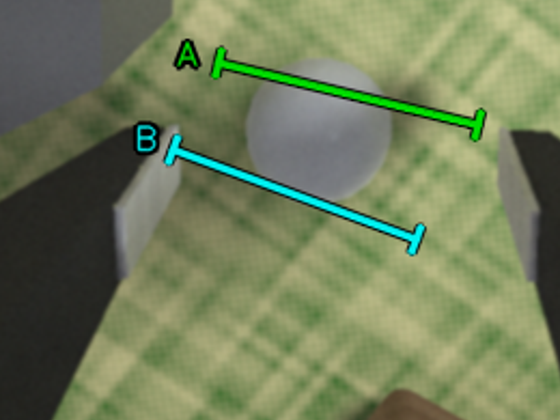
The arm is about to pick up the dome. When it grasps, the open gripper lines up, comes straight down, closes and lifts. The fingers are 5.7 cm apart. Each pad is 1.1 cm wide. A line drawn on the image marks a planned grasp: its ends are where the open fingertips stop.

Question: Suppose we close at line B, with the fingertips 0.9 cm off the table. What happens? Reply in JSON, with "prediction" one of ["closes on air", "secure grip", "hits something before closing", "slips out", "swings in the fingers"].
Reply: {"prediction": "slips out"}
